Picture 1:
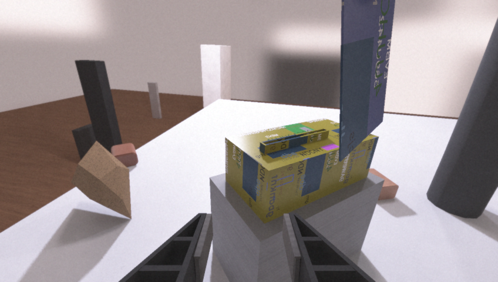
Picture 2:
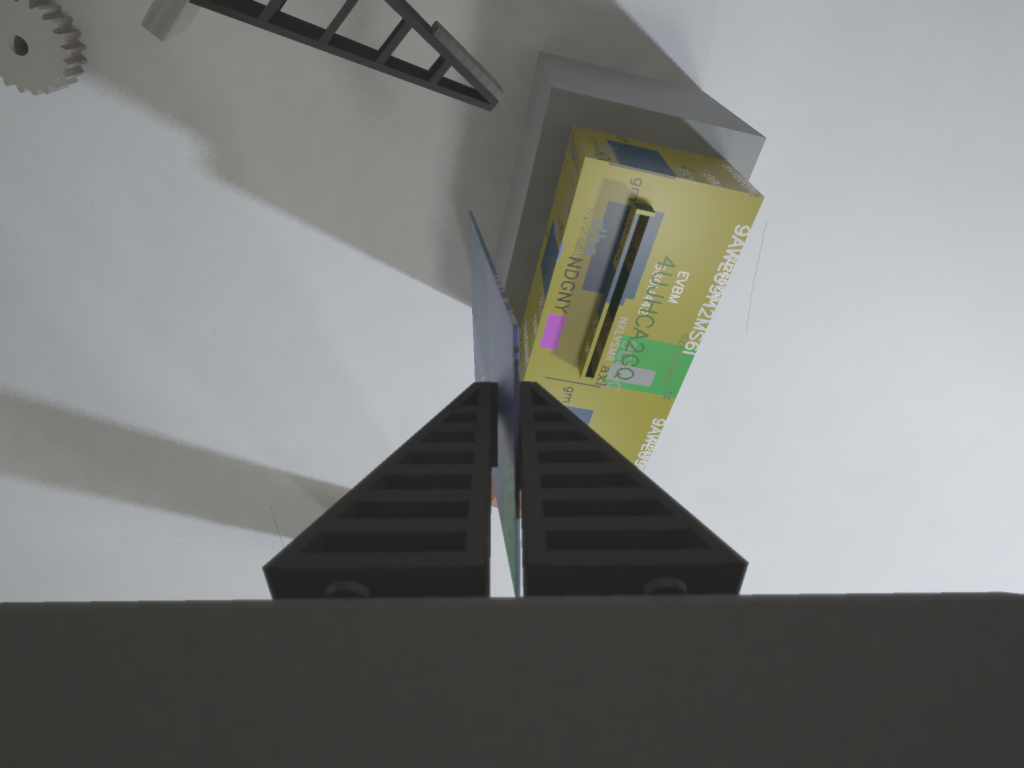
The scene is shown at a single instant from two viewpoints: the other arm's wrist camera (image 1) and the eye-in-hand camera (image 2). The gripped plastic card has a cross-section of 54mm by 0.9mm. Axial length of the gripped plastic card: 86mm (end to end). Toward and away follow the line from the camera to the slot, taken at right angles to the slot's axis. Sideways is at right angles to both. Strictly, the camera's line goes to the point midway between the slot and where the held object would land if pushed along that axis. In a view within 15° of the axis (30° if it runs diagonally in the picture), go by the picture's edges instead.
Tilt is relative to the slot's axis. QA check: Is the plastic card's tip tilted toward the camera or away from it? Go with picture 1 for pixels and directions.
The tip is tilted 4° away from the camera.
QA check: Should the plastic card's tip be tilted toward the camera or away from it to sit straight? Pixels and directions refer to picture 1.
The tip should be tilted 4° toward the camera.
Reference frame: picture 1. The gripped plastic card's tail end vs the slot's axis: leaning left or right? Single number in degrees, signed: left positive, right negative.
10
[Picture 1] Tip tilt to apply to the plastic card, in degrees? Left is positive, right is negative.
+10°
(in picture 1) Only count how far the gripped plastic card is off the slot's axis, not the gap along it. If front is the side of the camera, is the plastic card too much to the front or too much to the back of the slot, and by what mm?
Too much to the front, 22.6 mm.
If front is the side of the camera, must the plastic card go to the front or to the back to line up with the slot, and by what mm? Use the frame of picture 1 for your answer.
To the back, 22.6 mm.
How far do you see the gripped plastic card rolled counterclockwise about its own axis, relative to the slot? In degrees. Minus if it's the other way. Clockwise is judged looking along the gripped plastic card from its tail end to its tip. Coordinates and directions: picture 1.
12
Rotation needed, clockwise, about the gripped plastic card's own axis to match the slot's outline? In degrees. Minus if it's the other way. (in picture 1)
12
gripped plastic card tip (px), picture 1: [363, 138]
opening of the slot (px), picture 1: [297, 135]
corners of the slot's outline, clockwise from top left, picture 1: [262, 142], [323, 128], [326, 130], [265, 144]
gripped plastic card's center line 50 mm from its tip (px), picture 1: [371, 31]
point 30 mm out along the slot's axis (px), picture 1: [303, 91]
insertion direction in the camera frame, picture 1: [-0.03, 0.92, 0.40]
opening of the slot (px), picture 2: [614, 302]
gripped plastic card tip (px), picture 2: [473, 306]
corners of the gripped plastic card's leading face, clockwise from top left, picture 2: [468, 215], [471, 215], [478, 387], [475, 387]
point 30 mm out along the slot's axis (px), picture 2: [631, 354]
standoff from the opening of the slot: 1.31 cm
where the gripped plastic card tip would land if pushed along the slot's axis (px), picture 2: [475, 286]
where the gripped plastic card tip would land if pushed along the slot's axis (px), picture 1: [357, 161]
